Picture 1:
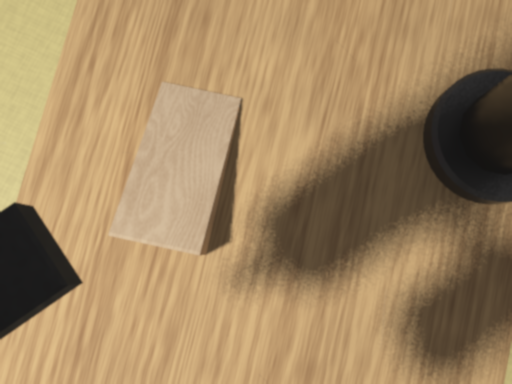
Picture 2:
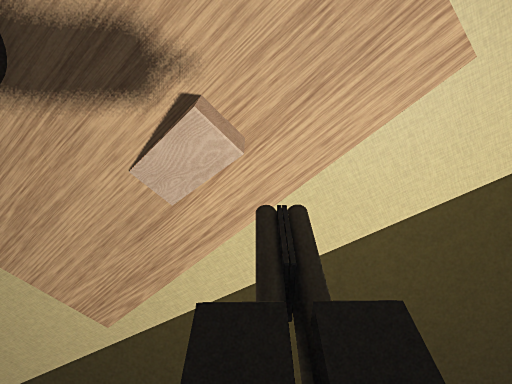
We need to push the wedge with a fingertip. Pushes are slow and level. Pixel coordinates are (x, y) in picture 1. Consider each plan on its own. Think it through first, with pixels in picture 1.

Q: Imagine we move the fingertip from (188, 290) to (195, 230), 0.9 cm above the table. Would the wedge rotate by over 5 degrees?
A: Center of mass: (175, 187)
Looking along the push, its line passes 1.6 cm right of the center of mass.
Pushing on the right turns it counterclockwise.
Answer: Yes

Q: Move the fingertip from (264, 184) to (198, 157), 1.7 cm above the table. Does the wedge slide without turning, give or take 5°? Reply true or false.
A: Center of mass: (175, 187)
Looking along the push, its line passes 2.3 cm right of the center of mass.
Pushing on the right turns it counterclockwise.
Answer: false

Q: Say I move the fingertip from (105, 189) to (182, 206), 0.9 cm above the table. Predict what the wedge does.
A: Center of mass: (175, 187)
Looking along the push, its line passes 1.1 cm right of the center of mass.
Pushing on the right turns it counterclockwise.
Answer: It slides, and turns counterclockwise by about 30° (seen from above).
